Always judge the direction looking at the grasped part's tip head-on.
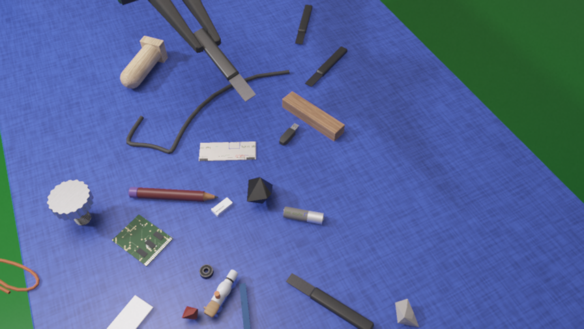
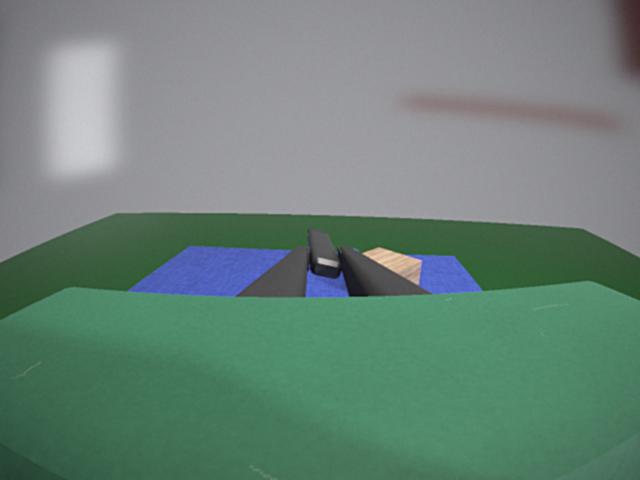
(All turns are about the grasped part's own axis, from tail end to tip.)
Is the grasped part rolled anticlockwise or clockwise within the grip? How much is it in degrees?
14.0° anticlockwise
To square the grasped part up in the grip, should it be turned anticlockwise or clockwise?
Clockwise
